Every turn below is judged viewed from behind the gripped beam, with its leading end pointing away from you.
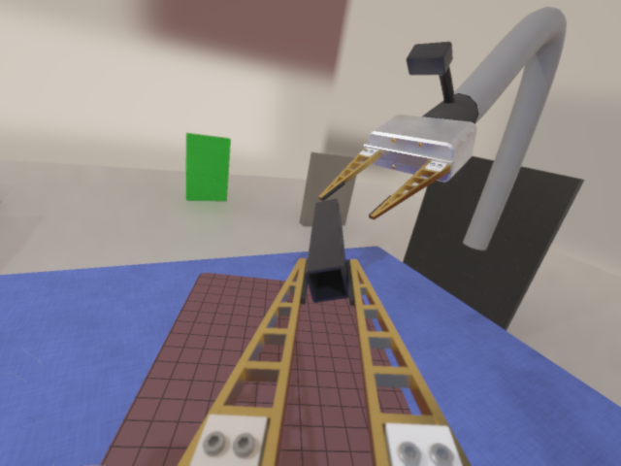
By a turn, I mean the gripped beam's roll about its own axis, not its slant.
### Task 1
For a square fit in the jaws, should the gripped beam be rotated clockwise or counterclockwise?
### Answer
Clockwise

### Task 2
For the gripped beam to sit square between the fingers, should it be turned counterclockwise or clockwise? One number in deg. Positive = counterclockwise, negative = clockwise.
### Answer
-12
